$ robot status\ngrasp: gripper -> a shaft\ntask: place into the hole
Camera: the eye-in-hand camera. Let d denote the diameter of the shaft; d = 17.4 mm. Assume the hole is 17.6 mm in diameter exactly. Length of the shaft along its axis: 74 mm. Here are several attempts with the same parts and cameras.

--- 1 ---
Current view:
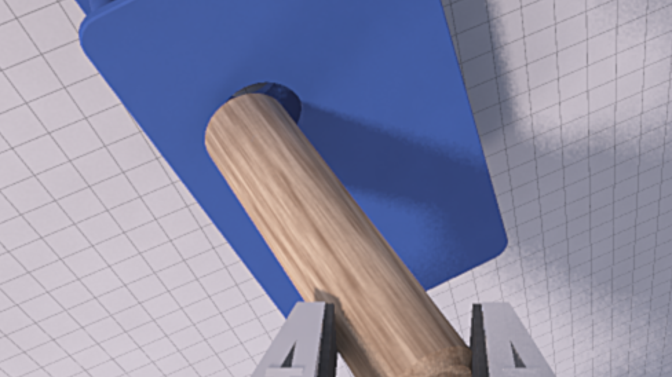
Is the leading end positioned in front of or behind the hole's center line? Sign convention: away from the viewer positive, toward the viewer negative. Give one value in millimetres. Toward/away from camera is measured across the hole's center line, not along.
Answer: -1

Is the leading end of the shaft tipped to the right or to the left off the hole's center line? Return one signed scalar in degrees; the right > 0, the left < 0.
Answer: -10

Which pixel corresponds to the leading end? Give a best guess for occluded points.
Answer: x=242, y=126

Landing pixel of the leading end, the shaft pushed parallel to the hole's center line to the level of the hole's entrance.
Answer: x=241, y=122

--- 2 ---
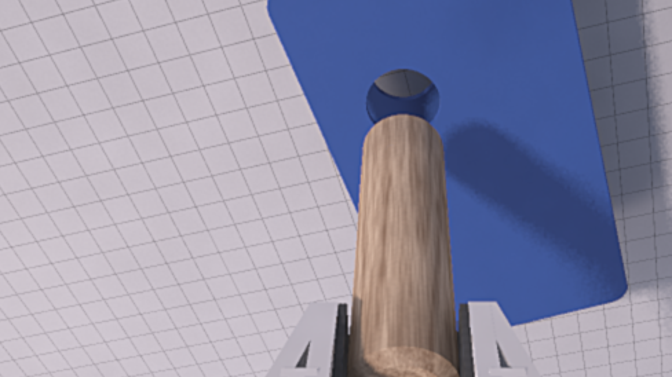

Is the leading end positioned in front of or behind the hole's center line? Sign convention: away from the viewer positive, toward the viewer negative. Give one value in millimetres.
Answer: 0

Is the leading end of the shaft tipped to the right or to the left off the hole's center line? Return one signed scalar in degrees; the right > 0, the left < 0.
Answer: 0

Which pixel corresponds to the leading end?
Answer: x=403, y=146

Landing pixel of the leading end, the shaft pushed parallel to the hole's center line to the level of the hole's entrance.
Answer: x=403, y=104

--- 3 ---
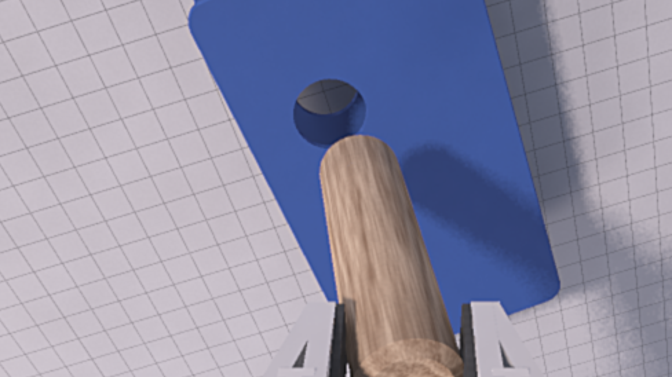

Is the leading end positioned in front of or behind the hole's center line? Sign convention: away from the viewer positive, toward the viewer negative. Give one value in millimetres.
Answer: +4

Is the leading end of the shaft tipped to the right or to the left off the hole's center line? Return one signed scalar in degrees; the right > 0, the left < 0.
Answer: 0

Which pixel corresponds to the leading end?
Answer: x=358, y=168

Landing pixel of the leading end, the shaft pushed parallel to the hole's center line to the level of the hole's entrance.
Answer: x=349, y=127

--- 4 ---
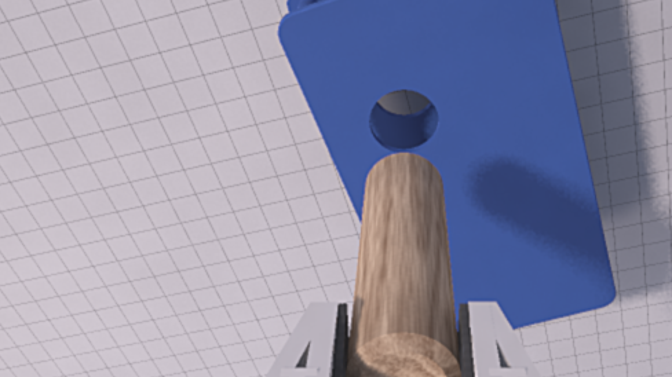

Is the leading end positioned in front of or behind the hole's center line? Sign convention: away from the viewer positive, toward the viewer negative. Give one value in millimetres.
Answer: 0

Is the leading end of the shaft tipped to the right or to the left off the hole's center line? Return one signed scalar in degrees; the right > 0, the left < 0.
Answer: 0

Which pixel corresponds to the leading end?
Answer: x=404, y=186

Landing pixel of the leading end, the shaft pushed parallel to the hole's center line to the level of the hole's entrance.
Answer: x=404, y=121

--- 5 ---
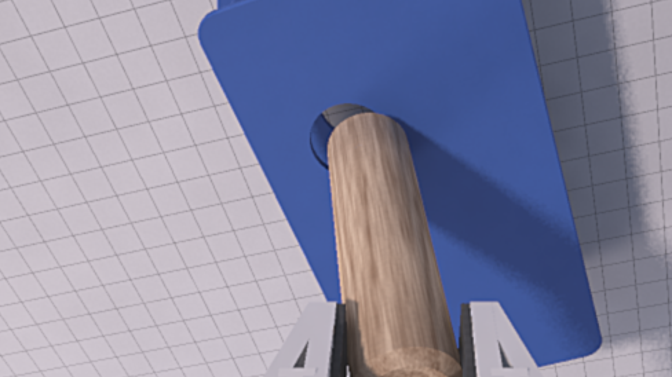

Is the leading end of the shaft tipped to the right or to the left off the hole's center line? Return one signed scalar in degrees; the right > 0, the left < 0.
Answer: -8

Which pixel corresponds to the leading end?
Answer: x=367, y=144

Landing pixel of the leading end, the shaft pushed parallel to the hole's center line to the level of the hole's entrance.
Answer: x=367, y=142

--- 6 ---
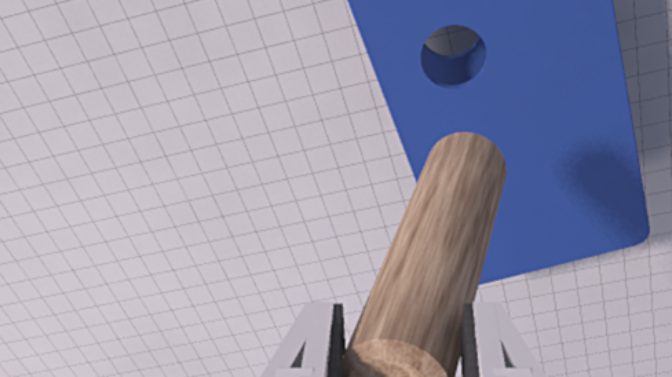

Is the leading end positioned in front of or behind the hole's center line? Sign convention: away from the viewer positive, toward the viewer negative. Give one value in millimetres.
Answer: +2

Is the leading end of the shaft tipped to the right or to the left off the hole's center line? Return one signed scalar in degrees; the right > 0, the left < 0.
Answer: +12

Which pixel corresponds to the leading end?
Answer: x=467, y=165

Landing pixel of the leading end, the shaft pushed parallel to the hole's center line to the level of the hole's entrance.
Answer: x=456, y=65
